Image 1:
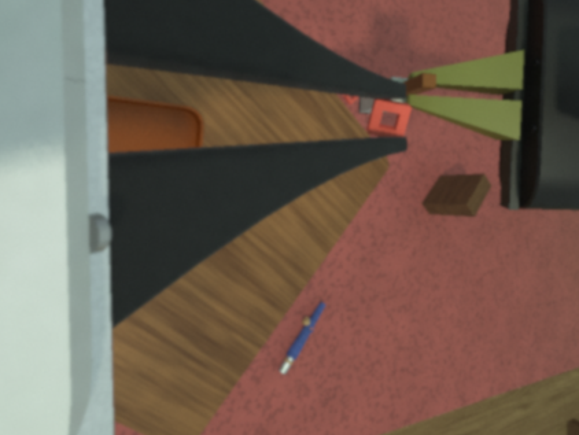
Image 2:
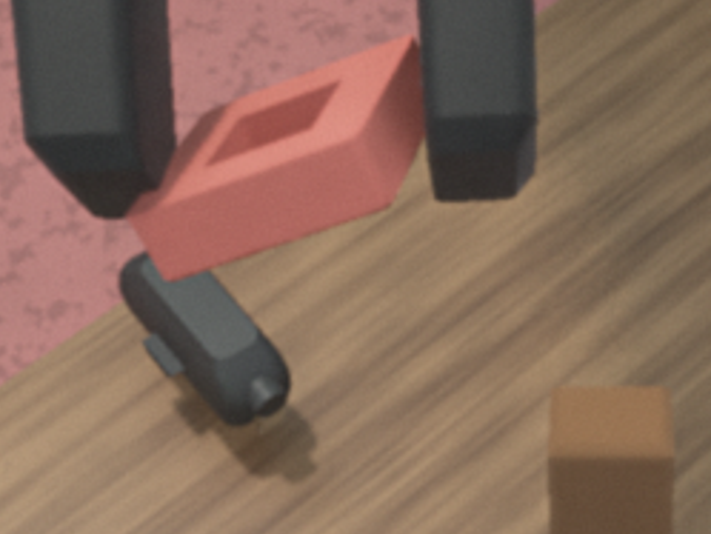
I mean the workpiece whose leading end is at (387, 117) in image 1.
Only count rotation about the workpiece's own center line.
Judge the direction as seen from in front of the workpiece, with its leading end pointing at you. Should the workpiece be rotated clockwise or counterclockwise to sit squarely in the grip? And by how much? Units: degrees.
Clockwise, 12 degrees
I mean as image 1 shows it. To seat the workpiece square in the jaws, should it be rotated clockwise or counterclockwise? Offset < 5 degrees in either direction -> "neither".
Counterclockwise
